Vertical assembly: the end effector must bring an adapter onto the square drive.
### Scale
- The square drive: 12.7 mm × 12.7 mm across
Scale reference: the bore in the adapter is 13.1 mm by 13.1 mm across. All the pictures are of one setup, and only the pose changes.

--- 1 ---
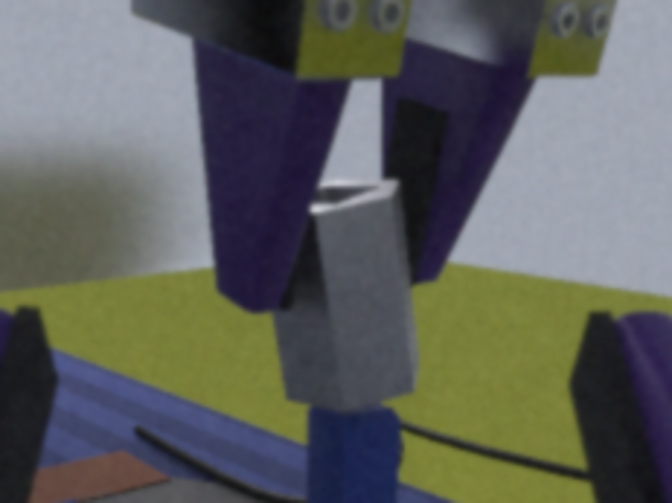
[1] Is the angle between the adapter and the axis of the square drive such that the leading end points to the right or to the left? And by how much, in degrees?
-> Right, 9 degrees

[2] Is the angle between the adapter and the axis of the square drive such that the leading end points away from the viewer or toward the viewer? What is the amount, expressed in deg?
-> Away, 6 degrees

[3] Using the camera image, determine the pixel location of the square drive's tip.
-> (353, 404)

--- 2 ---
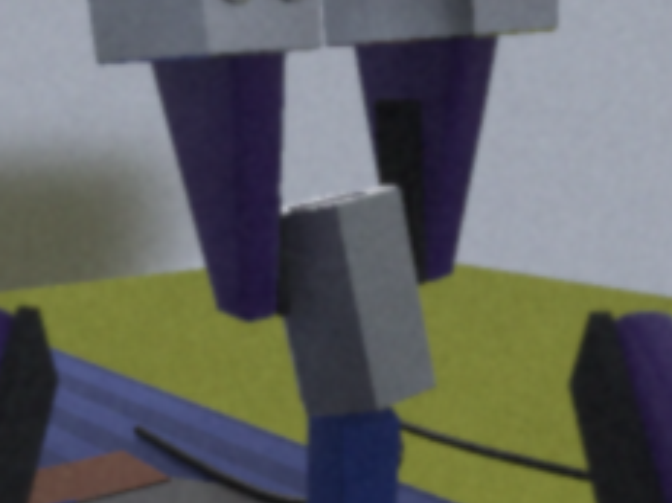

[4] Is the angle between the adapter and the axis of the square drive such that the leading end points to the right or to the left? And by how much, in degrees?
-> Right, 13 degrees

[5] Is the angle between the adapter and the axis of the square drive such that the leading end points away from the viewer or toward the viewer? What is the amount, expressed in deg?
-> Toward, 1 degree

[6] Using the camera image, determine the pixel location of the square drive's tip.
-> (353, 404)

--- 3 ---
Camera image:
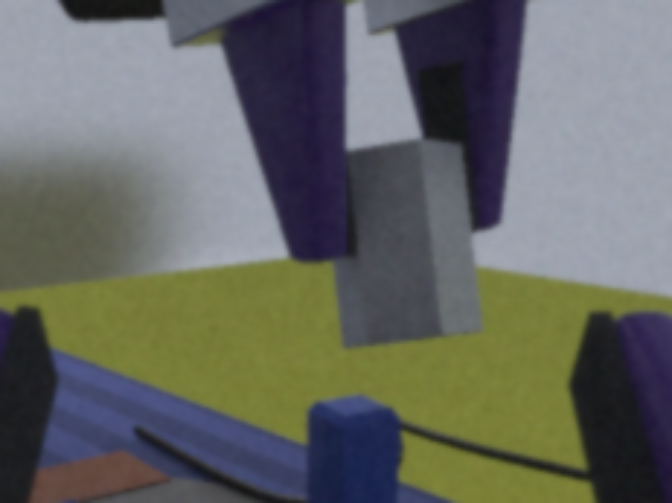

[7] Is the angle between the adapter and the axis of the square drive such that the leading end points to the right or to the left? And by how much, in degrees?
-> Right, 9 degrees

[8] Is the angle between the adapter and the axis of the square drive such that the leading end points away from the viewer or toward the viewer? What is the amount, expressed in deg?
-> Toward, 14 degrees

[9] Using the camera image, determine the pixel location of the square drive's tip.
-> (353, 404)

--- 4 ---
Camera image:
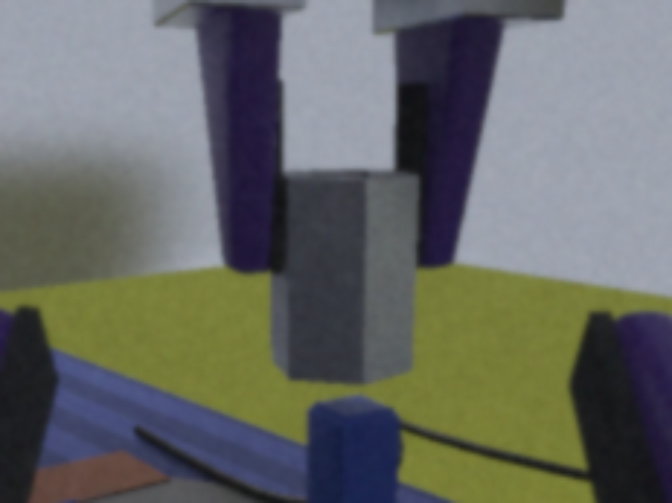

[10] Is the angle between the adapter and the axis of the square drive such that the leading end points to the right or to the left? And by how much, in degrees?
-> 0 degrees

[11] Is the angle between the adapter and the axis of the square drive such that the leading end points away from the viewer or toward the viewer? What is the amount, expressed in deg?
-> Away, 1 degree

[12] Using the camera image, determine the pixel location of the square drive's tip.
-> (353, 404)

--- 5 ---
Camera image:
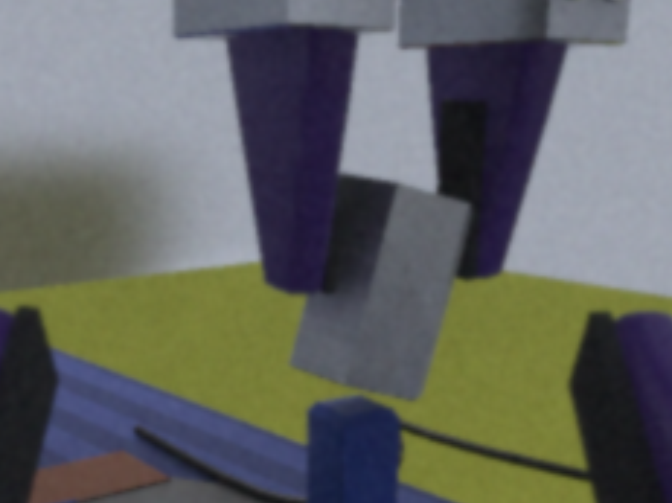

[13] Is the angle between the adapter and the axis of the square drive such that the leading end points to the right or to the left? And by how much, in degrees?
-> Left, 14 degrees

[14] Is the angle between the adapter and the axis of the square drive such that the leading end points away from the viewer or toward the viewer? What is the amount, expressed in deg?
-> Toward, 10 degrees

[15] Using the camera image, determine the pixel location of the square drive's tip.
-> (353, 404)

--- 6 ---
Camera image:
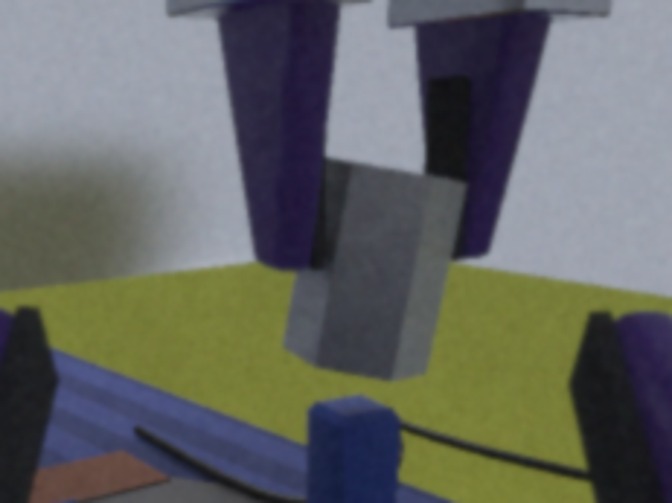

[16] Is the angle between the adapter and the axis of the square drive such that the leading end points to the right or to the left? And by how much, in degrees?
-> Left, 10 degrees

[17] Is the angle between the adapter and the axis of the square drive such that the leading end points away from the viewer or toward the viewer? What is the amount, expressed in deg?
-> Toward, 3 degrees

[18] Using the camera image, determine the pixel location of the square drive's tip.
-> (353, 404)
